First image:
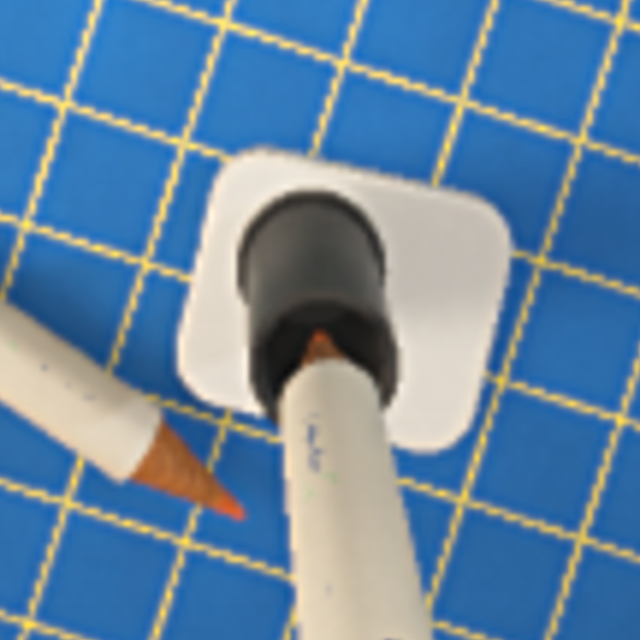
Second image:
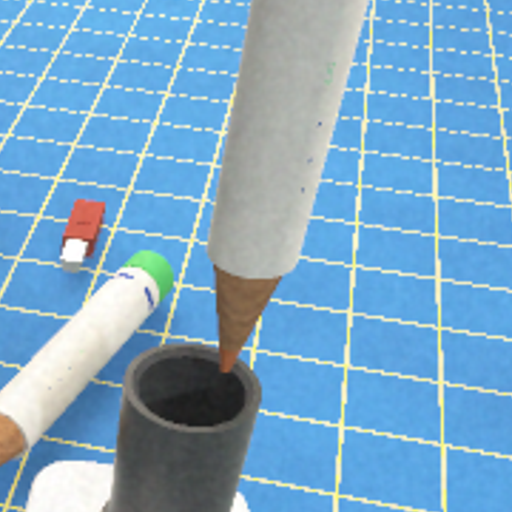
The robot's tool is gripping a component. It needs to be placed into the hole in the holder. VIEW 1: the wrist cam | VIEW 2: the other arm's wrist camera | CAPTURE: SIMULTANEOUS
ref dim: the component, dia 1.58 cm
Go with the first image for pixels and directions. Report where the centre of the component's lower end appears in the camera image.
(319, 337)
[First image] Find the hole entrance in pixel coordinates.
(324, 365)
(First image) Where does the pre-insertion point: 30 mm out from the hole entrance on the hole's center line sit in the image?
(336, 454)
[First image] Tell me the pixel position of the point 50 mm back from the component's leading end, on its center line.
(343, 494)
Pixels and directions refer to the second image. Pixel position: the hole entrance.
(192, 385)
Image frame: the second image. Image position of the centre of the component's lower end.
(225, 370)
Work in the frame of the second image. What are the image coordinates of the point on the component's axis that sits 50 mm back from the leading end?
(283, 114)
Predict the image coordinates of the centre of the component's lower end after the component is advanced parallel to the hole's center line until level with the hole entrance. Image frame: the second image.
(222, 381)
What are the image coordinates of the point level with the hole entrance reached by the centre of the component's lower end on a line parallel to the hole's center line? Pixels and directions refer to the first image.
(318, 330)
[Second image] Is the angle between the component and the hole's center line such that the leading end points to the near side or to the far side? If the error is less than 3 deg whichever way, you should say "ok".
ok
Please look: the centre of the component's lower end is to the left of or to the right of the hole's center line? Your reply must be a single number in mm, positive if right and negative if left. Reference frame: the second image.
6
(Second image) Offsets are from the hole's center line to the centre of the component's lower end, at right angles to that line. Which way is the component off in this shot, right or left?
It's off to the right.
